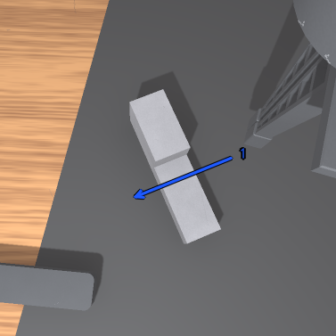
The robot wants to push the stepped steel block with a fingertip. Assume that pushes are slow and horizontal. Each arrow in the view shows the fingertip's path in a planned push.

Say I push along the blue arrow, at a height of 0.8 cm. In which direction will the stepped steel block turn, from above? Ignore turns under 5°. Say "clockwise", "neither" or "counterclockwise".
clockwise
